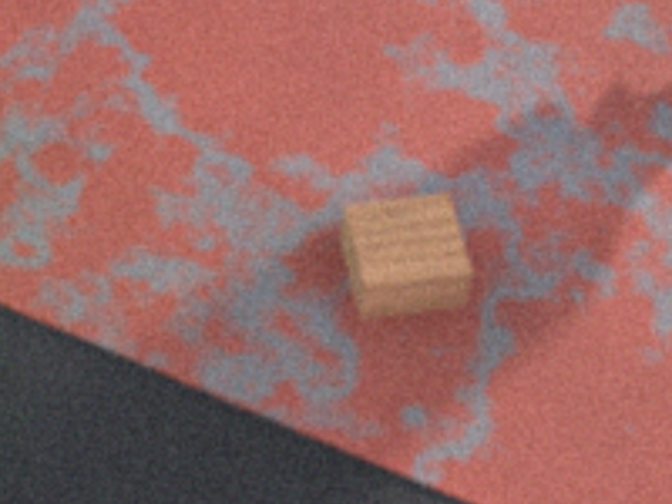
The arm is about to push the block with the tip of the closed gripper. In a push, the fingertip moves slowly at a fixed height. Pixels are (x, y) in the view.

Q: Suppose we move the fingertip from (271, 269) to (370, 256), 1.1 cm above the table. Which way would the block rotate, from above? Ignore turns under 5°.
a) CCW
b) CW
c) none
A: c
